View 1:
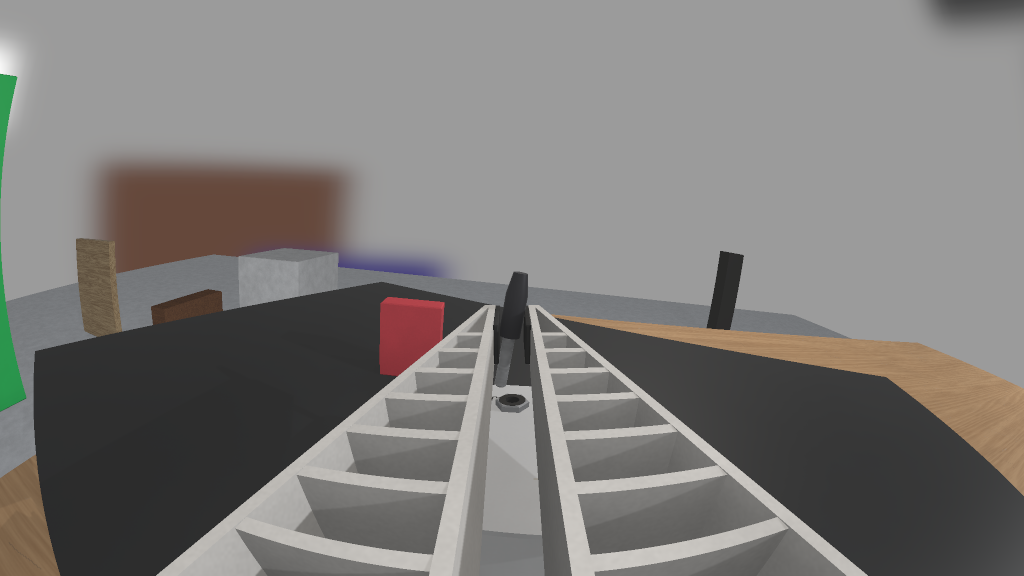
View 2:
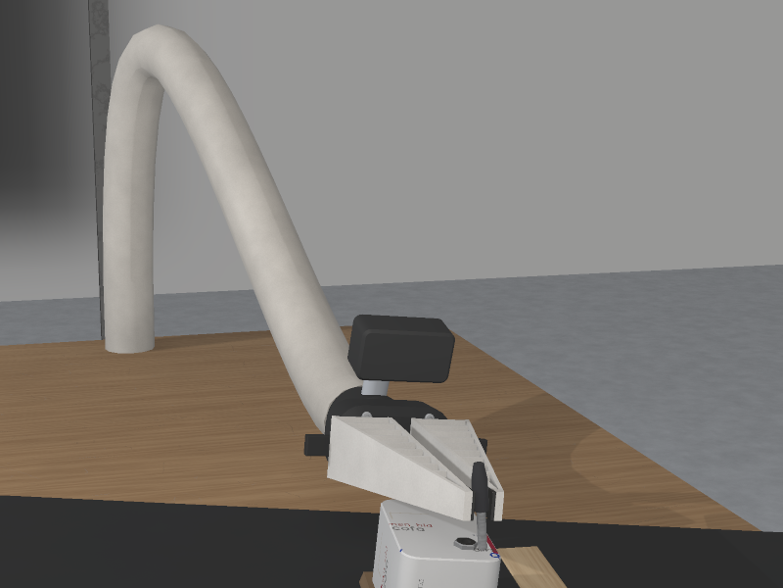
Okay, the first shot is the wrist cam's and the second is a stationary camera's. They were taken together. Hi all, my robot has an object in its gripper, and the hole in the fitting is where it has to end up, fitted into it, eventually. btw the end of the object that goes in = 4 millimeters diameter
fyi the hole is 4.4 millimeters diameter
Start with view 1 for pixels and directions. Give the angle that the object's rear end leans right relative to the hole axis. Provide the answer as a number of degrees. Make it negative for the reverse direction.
10
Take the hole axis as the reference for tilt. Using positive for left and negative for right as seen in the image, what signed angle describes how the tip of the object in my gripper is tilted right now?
10°
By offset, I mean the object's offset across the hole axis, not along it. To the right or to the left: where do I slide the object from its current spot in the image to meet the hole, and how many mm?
To the right, 4.0 mm
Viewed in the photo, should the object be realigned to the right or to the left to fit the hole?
Right
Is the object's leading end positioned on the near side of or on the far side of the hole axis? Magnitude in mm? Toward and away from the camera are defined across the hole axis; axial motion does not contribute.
far side, 9.9 mm
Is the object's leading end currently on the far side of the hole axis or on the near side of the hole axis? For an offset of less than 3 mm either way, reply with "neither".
far side
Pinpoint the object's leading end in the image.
[500, 385]
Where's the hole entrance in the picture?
[512, 399]
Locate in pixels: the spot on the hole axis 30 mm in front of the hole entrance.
[512, 306]
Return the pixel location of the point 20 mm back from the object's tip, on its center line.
[510, 329]
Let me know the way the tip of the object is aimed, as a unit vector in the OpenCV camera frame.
[-0.18, 0.97, 0.17]
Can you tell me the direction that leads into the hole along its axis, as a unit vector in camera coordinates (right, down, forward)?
[0.00, 0.99, 0.17]
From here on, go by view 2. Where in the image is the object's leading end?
[482, 549]
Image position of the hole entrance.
[465, 541]
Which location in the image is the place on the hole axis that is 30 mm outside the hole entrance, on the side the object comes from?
[474, 475]
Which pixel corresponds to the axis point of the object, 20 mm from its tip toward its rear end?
[480, 505]
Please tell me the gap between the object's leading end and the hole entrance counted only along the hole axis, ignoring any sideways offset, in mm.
0.4 mm
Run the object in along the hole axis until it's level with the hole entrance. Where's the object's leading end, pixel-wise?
[482, 549]
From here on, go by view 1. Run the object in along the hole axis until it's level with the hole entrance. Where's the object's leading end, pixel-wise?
[500, 386]
